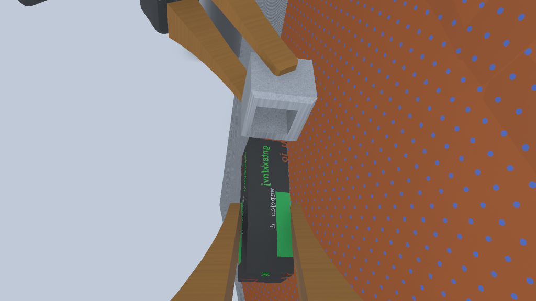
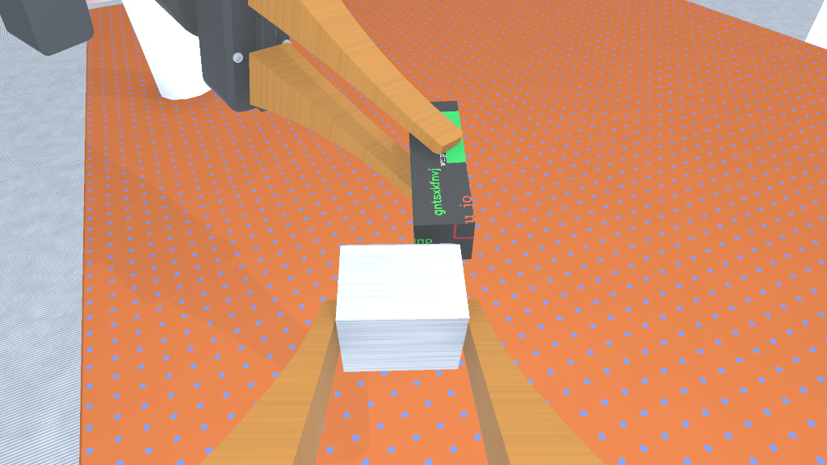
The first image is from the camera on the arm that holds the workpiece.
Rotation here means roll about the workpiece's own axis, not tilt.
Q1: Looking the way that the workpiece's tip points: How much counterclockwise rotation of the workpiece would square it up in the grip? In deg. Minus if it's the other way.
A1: 15

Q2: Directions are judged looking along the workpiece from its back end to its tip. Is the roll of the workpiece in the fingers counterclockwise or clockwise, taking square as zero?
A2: Clockwise
